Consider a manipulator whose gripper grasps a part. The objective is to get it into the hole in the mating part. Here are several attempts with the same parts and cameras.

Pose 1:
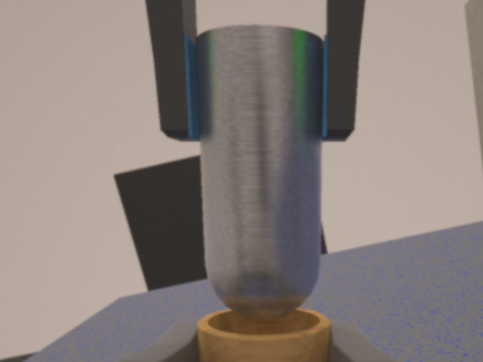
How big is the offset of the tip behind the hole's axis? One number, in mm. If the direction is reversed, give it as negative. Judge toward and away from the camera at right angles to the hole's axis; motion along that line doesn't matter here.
0.1

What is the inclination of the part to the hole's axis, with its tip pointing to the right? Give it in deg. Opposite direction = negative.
0

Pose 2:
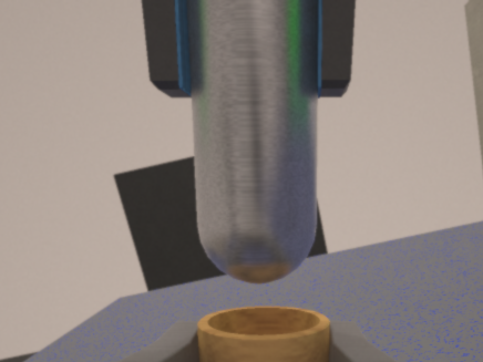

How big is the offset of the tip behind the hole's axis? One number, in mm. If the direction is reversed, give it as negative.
-1.6

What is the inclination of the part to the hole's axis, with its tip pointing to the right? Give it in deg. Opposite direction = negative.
0

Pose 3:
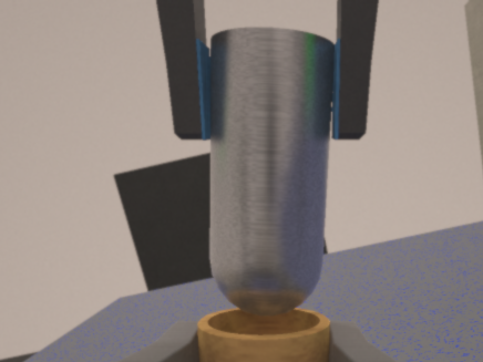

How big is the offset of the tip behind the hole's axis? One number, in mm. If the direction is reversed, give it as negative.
3.2

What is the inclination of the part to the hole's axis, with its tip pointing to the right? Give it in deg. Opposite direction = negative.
-3

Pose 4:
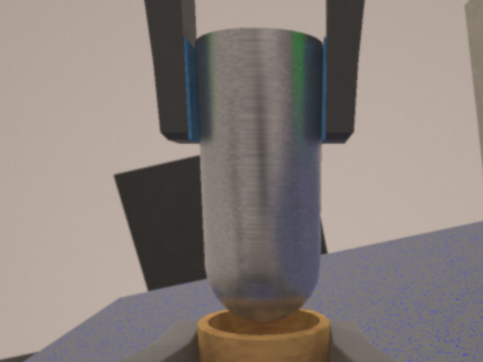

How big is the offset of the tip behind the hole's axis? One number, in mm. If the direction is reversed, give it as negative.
0.0

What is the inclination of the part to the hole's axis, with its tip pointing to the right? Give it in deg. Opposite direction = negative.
0
